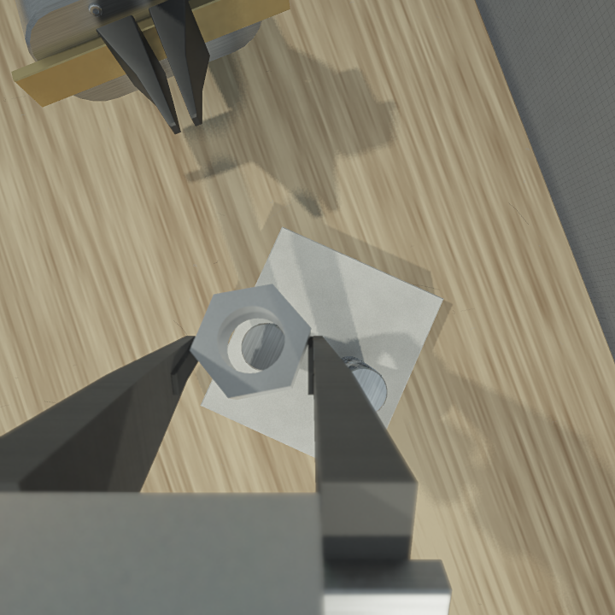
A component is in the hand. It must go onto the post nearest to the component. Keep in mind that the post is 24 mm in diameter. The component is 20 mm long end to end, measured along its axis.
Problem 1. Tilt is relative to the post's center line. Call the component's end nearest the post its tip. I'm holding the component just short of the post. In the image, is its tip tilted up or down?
Down
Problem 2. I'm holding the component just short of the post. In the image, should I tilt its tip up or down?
Up
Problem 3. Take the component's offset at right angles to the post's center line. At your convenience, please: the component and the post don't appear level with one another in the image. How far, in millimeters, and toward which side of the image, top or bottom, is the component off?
Toward the top, 1.4 mm
